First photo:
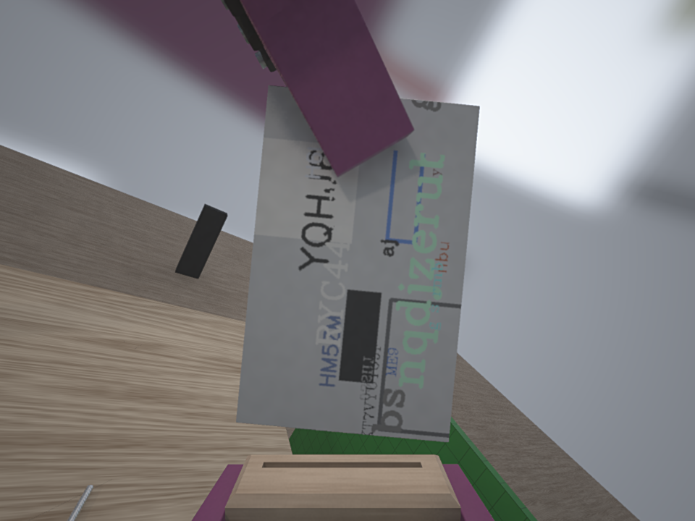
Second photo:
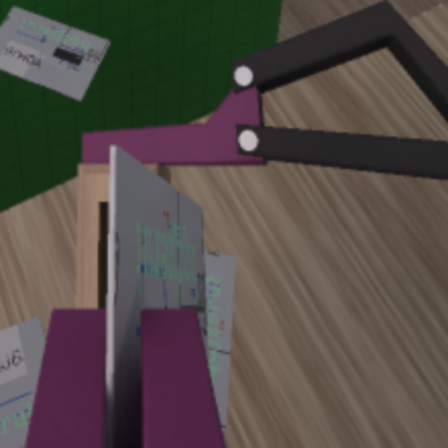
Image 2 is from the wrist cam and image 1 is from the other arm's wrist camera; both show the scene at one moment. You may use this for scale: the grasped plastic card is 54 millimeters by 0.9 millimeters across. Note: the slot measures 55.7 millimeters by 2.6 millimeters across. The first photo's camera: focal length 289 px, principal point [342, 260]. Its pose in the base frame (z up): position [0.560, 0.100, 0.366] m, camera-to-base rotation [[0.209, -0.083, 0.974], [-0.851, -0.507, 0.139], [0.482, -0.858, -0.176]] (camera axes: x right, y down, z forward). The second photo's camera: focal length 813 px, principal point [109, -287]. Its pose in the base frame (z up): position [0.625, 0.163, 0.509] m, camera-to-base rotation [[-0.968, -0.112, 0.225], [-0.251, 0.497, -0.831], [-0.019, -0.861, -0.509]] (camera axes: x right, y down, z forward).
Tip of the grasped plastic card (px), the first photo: [342, 431]
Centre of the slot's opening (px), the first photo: [342, 464]
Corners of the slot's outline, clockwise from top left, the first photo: [263, 461], [420, 461], [422, 467], [261, 467]
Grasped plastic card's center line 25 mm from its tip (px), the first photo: [351, 333]
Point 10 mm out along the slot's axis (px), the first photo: [342, 437]
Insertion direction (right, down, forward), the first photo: [0.00, 1.00, 0.08]
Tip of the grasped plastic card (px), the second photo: [206, 365]
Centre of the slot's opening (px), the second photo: [102, 340]
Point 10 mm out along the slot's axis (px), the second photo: [96, 346]
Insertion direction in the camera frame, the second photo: [0.14, 0.50, 0.85]
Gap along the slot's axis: 30.4 mm
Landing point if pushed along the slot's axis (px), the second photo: [211, 342]

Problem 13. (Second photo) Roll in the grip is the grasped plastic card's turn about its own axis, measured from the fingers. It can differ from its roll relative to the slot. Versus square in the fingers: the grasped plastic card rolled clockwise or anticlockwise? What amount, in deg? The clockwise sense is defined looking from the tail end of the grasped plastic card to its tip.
1° clockwise

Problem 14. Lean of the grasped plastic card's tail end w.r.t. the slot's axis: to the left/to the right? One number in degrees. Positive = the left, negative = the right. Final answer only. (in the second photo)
+5

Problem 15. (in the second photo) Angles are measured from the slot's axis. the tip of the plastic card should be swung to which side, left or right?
left

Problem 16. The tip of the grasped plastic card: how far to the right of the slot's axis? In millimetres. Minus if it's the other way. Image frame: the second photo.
+25.4

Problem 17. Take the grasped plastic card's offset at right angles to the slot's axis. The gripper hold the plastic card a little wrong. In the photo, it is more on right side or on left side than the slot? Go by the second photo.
Right side

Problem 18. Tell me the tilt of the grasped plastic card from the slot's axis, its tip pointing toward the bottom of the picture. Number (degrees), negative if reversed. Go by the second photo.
+5

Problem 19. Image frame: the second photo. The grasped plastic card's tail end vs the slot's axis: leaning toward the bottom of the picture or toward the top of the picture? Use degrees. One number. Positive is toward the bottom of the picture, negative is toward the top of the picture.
-5
